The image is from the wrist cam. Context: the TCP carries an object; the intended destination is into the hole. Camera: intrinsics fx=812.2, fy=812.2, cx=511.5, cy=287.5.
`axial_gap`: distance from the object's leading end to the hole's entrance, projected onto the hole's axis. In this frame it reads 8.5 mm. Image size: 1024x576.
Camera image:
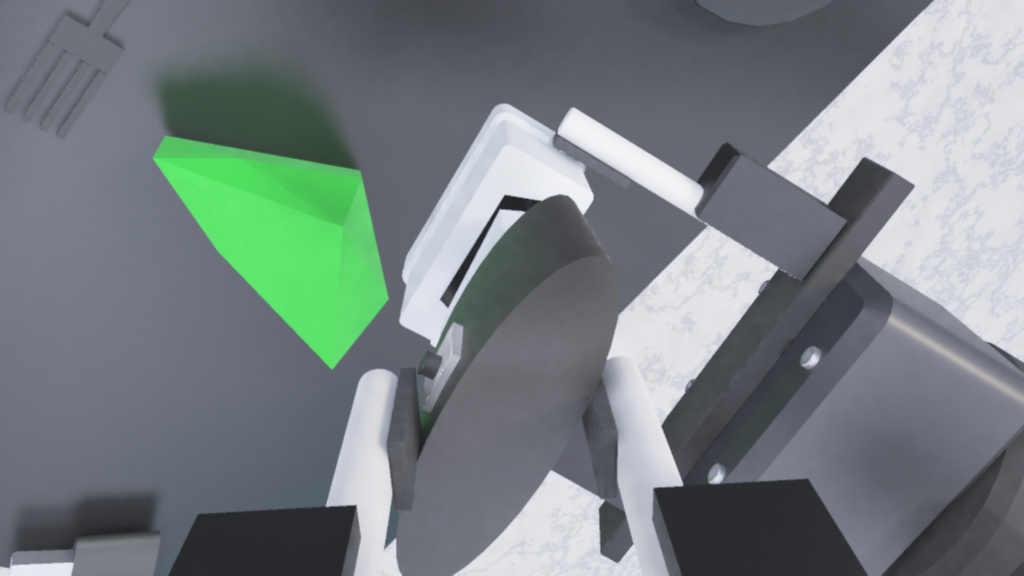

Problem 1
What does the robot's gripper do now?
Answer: Roll the object 4 degrees clockwise, as seen from its tail end. Then push it straight in.

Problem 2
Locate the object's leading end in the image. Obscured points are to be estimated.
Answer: (493, 275)

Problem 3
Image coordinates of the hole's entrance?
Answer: (493, 260)

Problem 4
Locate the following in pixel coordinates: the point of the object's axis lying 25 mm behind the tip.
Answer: (495, 330)

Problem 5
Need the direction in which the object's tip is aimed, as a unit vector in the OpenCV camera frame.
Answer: [-0.04, -0.40, 0.92]

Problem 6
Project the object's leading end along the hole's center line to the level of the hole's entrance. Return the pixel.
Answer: (492, 260)

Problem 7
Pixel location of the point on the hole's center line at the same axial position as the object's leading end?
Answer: (494, 275)
